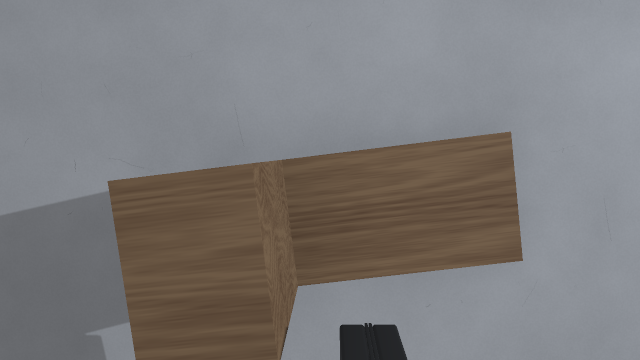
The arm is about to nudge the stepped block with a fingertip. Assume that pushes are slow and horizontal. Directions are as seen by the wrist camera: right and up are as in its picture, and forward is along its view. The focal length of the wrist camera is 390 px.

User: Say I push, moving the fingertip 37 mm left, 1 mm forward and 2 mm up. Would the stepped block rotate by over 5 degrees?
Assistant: Yes.

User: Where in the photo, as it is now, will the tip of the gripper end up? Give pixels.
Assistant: (236, 346)

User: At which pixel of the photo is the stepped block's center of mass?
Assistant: (281, 232)

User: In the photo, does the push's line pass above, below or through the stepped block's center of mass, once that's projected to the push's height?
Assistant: Below it

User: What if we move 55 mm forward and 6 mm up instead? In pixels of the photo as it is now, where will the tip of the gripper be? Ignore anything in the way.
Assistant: (351, 281)

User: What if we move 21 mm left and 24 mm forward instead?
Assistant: (298, 323)
